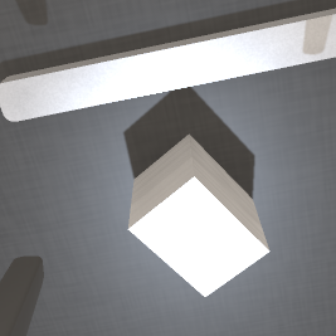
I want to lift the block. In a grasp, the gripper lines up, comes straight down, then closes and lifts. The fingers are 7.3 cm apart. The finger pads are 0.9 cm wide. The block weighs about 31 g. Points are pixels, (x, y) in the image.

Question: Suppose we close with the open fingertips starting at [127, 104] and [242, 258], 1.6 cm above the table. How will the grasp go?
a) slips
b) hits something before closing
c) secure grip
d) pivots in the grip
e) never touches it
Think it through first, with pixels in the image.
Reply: Way in: clear.
The fingers overlap it by 1.6 cm from their tips.
Width at the pads: 3.9 cm
Once gripped, the pads press on it about 10° from head-on.
Weight: about 31 g
Center of mass: [196, 212], 0.3 cm horizontally from the middle of where it's gripped
The pads can hold that.
Answer: c
